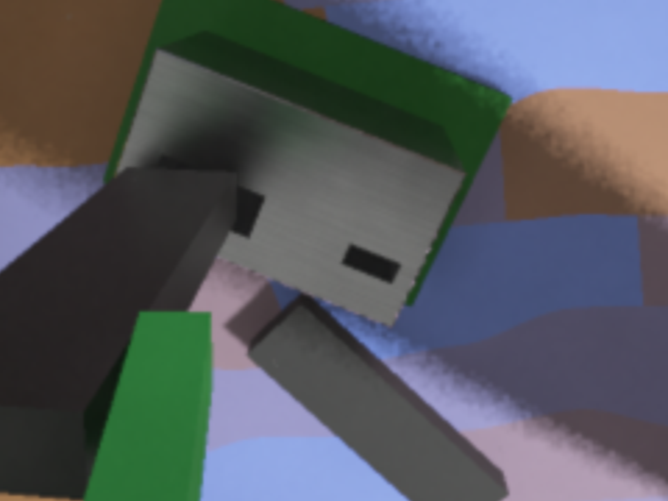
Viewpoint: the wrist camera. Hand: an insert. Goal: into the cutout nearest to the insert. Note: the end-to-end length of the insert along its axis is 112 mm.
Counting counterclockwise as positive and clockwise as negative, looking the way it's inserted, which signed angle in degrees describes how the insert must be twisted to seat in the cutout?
-20°

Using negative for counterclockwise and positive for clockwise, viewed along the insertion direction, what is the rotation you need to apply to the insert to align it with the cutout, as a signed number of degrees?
+20°

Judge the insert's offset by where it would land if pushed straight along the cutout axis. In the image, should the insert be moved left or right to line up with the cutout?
Right

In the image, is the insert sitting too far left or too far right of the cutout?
Left

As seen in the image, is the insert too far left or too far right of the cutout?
Too far left

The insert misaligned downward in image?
No

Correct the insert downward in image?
Yes

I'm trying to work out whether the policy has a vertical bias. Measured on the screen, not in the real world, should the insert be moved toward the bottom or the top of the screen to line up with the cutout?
Bottom
